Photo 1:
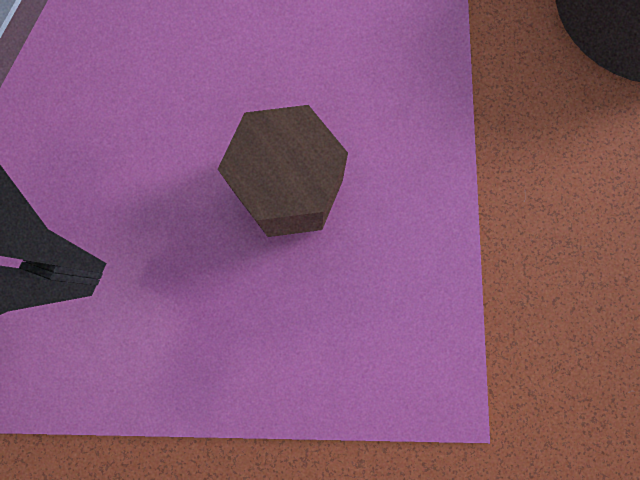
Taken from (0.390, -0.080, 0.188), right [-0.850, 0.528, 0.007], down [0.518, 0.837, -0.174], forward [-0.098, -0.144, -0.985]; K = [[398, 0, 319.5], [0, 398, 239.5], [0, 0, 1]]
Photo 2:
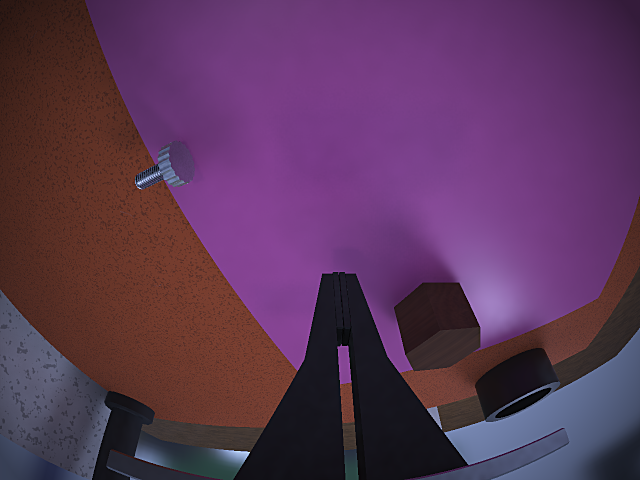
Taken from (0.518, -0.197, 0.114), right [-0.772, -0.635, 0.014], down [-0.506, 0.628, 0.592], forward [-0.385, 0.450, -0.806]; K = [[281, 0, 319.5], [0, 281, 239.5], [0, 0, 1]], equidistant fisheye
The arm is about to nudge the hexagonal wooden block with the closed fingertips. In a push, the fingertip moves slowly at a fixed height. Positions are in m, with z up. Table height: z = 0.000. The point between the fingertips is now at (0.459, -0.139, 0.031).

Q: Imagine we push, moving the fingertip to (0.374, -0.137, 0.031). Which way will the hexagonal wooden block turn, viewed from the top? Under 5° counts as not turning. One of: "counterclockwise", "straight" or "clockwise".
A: straight

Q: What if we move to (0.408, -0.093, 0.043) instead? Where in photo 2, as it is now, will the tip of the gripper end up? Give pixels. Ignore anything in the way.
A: (350, 378)

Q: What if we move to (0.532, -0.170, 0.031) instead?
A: (220, 106)

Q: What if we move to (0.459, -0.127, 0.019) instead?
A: (319, 277)

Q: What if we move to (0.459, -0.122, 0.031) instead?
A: (312, 302)
